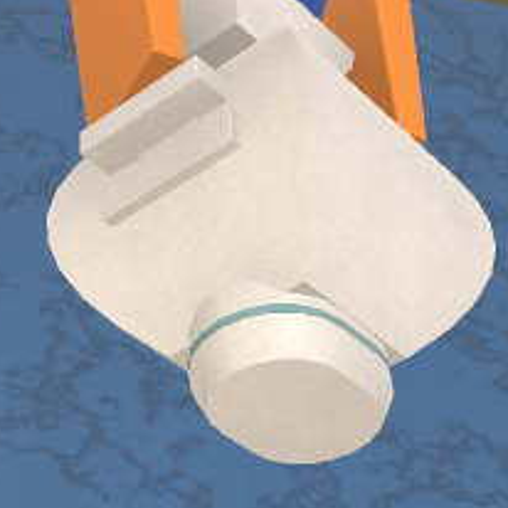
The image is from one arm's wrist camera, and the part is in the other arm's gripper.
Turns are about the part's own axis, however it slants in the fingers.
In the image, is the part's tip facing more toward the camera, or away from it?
toward
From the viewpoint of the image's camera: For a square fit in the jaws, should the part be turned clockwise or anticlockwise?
anticlockwise
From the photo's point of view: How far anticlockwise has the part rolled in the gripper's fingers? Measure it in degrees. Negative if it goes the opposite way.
-23
